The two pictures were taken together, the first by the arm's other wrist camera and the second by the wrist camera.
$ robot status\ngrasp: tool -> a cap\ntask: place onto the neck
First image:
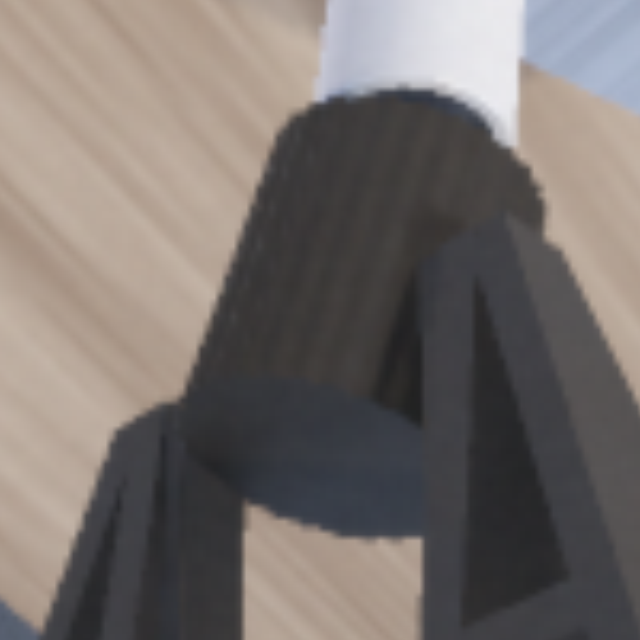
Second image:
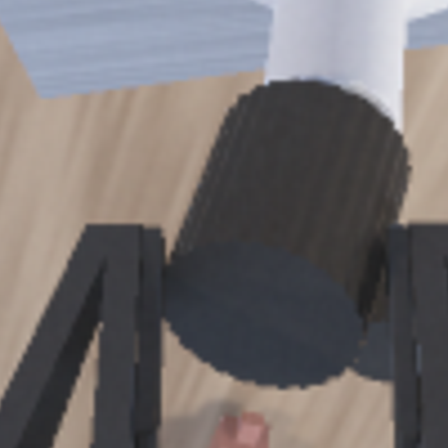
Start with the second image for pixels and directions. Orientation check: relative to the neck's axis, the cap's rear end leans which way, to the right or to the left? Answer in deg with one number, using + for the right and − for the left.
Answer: -9
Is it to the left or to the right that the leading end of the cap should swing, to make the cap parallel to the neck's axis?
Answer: left
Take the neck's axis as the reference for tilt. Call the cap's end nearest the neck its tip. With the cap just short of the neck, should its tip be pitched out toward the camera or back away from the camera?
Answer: Out toward the camera
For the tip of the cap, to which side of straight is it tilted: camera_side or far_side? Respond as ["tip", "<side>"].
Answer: ["tip", "far_side"]
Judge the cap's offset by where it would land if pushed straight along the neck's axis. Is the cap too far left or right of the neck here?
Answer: left
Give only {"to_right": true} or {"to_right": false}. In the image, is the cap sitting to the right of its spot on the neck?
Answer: {"to_right": false}
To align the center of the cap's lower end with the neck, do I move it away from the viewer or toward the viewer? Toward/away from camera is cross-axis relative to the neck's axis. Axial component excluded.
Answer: toward
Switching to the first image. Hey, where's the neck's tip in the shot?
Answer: (412, 140)
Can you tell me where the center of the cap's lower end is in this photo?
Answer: (409, 184)
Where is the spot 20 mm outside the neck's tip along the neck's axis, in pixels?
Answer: (381, 457)
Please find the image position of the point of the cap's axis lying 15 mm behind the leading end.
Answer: (334, 417)
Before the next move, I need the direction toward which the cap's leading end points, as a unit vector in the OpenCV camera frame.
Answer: [0.28, -0.74, 0.61]
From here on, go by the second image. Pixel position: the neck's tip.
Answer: (330, 126)
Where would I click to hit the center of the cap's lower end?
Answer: (315, 152)
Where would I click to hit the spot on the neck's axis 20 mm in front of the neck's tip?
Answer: (312, 335)
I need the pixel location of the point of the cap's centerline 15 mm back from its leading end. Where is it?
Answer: (268, 291)
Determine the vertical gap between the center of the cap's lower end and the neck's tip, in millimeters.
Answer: 2 mm
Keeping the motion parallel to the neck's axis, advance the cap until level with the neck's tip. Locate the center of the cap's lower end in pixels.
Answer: (316, 135)
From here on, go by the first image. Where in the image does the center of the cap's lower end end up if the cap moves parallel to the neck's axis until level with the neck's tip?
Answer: (411, 157)
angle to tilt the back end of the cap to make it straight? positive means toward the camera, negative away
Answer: +3°
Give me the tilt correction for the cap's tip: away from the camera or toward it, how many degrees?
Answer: Away from the camera, 3°
